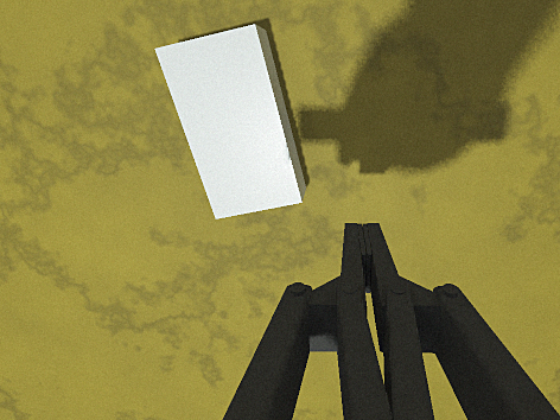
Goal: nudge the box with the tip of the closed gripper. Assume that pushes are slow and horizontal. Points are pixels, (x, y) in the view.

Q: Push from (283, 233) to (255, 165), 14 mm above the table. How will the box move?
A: It slides along with almost no turn.
